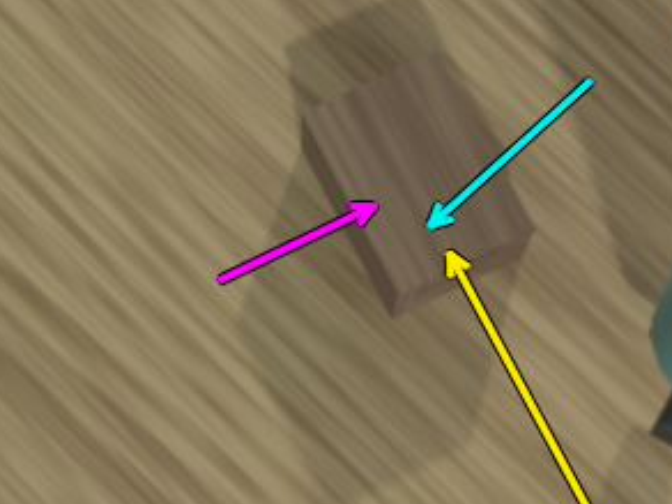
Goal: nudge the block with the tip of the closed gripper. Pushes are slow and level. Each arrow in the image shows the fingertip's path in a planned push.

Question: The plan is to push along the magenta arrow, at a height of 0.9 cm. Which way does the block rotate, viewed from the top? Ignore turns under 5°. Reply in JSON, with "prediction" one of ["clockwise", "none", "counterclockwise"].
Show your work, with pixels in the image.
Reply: The push goes from [221, 279] to [372, 206].
In the image, it goes mostly right.
The center of mass is at [414, 186].
The push's line passes through the center of mass.
Pushing right, through the center of mass, slides it with almost no turn.
Answer: {"prediction": "none"}
